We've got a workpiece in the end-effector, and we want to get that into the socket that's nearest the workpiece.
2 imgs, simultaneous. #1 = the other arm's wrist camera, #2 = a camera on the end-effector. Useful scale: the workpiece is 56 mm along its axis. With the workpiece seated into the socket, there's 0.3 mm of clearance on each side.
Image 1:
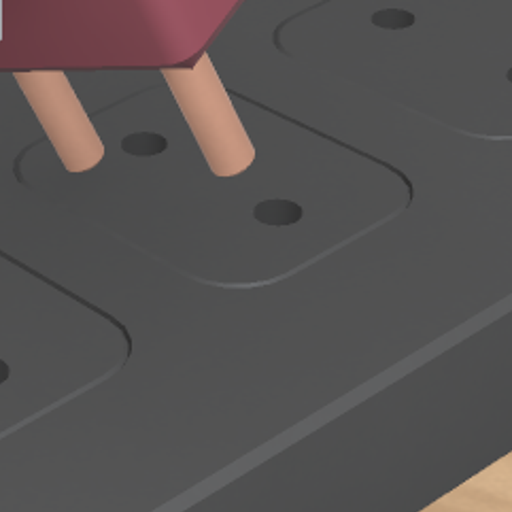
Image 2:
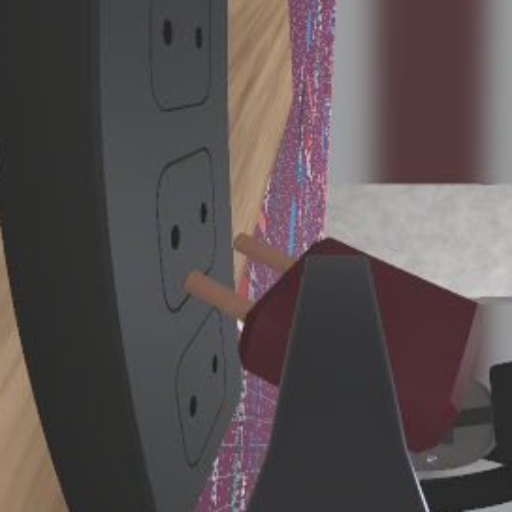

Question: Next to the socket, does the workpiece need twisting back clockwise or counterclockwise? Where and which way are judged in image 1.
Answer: clockwise
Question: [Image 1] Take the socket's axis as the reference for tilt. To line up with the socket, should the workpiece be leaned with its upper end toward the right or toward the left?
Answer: Its upper end should be leaned toward the right.
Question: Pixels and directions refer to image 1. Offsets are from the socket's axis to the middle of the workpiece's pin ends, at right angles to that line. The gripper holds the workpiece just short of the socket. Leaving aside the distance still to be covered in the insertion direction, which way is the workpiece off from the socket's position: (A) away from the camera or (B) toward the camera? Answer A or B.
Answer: B
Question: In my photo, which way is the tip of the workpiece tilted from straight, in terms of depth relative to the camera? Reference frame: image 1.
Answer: Away from the camera
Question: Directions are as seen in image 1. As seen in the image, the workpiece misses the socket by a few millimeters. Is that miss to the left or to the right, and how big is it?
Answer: To the left, 5.0 mm
